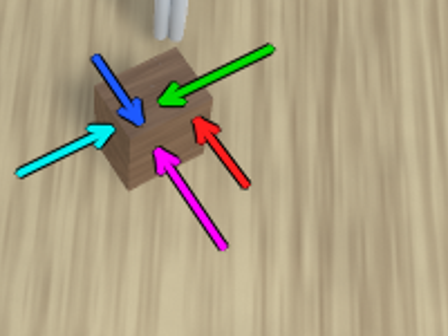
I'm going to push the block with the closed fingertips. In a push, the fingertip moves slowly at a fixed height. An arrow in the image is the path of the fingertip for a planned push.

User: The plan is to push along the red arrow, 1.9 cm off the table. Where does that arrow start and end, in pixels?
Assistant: From [245, 184] to [197, 121]

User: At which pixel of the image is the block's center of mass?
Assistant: [151, 121]

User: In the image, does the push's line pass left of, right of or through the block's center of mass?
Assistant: Right of it

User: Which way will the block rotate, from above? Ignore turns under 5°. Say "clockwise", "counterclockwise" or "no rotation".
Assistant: counterclockwise
